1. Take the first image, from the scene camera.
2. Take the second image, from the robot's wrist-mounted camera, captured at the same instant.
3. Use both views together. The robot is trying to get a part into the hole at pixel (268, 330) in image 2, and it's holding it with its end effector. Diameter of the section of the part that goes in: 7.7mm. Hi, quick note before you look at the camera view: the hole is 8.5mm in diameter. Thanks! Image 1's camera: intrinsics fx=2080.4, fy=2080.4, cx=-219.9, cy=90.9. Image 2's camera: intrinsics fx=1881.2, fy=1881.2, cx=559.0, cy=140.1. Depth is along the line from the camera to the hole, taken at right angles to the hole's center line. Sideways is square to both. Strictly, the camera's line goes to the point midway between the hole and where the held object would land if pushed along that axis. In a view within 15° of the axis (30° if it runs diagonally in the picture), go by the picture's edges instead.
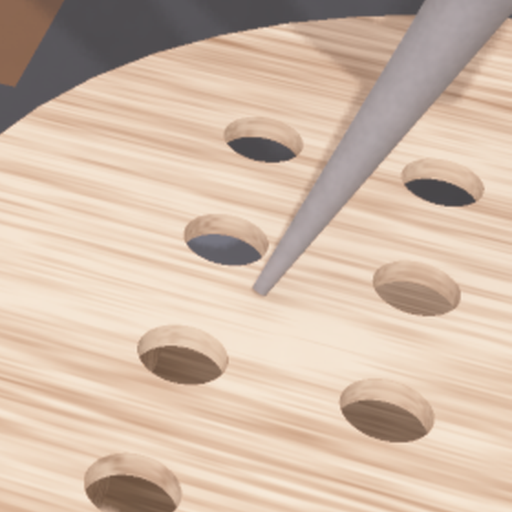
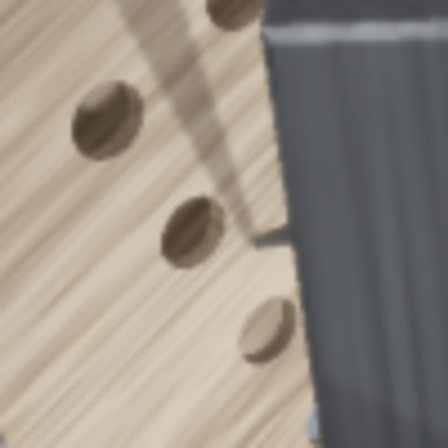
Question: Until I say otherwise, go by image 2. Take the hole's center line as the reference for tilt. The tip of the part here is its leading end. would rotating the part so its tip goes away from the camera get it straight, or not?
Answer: no
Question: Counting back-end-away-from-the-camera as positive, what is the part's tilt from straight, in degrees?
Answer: -19 degrees
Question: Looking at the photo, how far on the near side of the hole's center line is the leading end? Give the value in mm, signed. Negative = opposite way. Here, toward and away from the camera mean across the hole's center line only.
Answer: 9.9
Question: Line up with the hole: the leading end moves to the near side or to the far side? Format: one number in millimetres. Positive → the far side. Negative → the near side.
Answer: 9.9
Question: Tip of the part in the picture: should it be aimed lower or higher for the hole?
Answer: higher
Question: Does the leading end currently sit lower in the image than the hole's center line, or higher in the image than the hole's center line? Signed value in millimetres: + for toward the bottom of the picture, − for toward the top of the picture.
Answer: -7.6
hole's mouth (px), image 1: [182, 354]
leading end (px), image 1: [259, 291]
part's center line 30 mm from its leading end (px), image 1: [443, 38]
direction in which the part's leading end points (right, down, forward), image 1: [-0.51, 0.81, 0.28]
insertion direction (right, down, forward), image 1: [-0.02, 0.83, 0.56]
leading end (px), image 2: [257, 243]
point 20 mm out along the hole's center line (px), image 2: [384, 406]
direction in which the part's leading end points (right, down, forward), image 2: [-0.71, 0.21, 0.67]
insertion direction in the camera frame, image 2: [-0.72, -0.34, 0.61]
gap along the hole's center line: 0.6 mm
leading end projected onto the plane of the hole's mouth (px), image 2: [254, 241]
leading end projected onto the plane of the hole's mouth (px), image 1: [258, 295]
